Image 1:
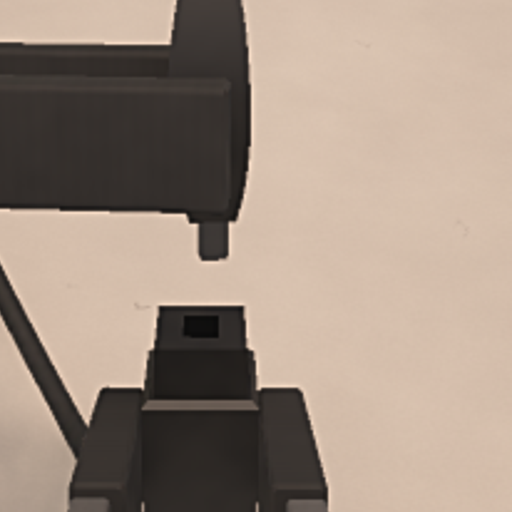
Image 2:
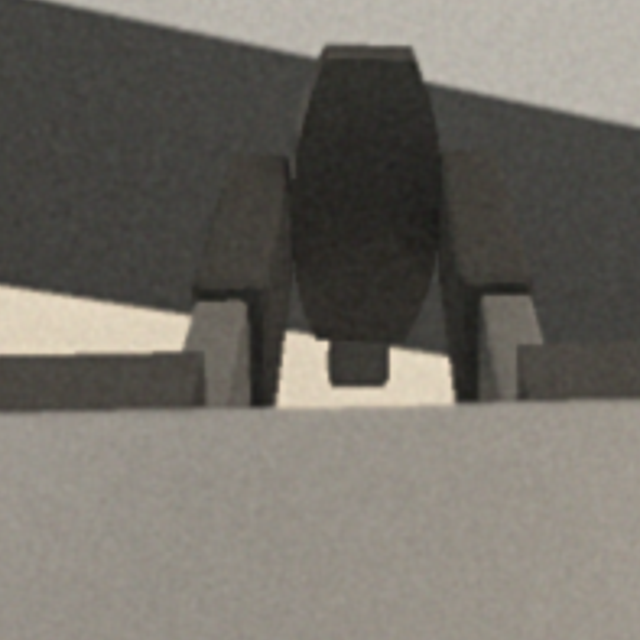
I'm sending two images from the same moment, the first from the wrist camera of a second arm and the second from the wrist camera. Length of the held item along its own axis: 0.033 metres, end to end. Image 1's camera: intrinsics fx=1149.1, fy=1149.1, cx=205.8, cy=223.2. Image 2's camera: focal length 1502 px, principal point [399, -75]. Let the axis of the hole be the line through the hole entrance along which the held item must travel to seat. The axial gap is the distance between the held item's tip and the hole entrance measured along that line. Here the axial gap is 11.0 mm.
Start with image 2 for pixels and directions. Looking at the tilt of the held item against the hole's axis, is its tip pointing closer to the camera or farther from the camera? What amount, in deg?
farther, 1°
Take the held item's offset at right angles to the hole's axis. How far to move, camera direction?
1.7 mm toward the camera.
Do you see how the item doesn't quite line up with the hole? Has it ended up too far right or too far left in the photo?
It's ended up too far right.
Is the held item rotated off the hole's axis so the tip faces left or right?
left
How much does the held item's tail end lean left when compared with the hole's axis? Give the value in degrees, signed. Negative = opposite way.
-3
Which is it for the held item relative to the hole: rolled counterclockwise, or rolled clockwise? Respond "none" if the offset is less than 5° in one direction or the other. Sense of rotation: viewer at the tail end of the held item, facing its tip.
none
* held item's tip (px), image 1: [213, 252]
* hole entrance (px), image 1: [201, 326]
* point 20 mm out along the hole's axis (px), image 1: [201, 171]
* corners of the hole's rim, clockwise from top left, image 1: [183, 315], [218, 315], [218, 337], [182, 337]
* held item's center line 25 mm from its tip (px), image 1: [209, 43]
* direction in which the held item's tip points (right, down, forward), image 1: [0.02, 0.93, 0.37]
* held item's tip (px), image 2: [357, 381]
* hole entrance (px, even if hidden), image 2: [326, 496]
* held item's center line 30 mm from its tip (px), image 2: [368, 83]
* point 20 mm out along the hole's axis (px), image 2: [322, 301]
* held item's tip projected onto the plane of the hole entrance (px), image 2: [359, 486]
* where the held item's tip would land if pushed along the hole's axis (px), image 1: [213, 337]
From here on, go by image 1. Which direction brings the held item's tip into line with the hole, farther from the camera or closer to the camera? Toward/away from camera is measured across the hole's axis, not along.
farther
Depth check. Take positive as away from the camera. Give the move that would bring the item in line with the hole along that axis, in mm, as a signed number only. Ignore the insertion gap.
+3.2
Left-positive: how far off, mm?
-1.5 mm
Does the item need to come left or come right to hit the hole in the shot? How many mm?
Left, 1.5 mm
